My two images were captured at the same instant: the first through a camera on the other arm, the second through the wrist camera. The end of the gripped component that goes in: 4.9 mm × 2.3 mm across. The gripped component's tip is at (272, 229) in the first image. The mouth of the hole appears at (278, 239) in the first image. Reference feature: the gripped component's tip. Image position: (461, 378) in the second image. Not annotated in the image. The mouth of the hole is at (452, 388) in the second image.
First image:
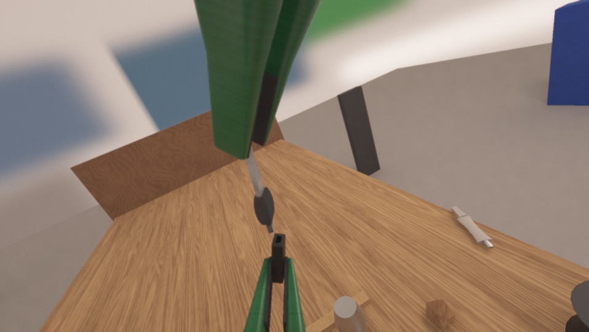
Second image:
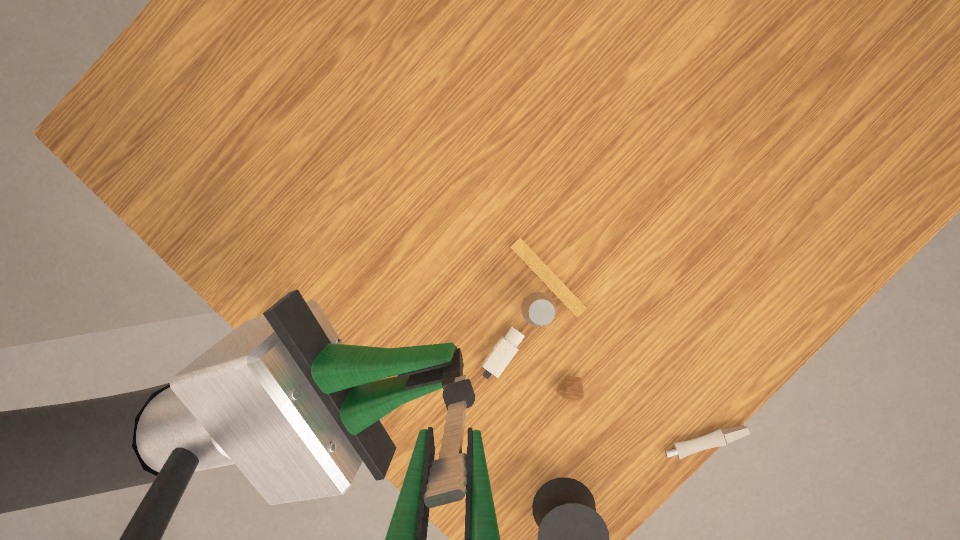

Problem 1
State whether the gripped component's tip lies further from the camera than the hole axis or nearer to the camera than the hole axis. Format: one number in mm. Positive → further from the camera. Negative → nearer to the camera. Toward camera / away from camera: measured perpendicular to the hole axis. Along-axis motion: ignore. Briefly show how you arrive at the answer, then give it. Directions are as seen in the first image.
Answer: The first image: tip at (272, 229), hole at (278, 239)
The second image: tip at (461, 378), hole at (452, 388)
Let g be the gap along the axis, d the offset away from the first image's camera, and s the offset to the right in the first image
s ≈ -3.0 mm
In the first image it looks 4.4 mm out along the axis: 0.71 g + 0.71 d + 0.01 s = 4.4
In the second image it looks -4.0 mm out along the axis: 0.63 g - 0.38 d + 0.68 s = -4.0
Solving: g = 0.4 mm, d = 5.8 mm
=> +5.8
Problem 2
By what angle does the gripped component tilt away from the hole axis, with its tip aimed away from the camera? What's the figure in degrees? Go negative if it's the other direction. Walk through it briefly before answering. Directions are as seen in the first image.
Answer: If it were straight, the gripped component would be seen about 47° from end-on
It's seen about 50° from end-on
Its back end leans 50 - 47 = 3° further from the camera, so its tip points nearer to the camera
=> -3
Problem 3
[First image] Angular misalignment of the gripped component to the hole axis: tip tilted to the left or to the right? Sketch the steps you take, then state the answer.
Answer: Tip at (272, 229)
30 mm back along its center line: (255, 176)
If it were straight, that would be at (270, 175)
The difference has a component of 15.2 px to the left
At about 2.38 px/mm, that's 15.2 / 2.38 = 6.4 mm
Its back end leans asin(6.4 / 30) = 12° that way, so its tip points to the right
=> right
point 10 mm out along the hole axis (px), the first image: (278, 222)
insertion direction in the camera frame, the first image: [-0.02, 0.88, 0.47]
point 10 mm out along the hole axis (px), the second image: (452, 404)
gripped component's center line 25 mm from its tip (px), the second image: (456, 409)
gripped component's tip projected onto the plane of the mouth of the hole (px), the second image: (461, 377)
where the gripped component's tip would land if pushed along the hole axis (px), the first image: (272, 230)
